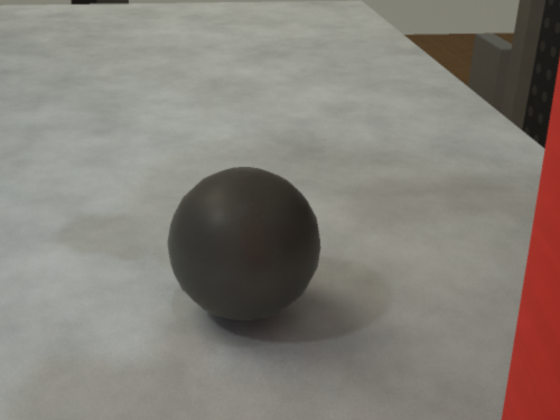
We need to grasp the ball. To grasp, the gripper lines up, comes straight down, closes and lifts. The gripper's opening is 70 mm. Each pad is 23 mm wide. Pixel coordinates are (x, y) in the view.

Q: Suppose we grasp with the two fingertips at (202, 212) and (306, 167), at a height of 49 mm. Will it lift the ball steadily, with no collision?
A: No.
